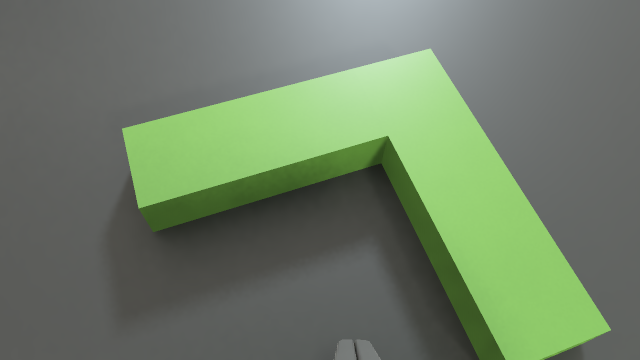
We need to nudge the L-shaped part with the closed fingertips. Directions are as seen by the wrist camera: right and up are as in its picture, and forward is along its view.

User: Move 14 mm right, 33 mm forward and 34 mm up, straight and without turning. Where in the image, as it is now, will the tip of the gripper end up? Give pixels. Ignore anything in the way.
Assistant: (393, 187)

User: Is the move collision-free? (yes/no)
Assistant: no
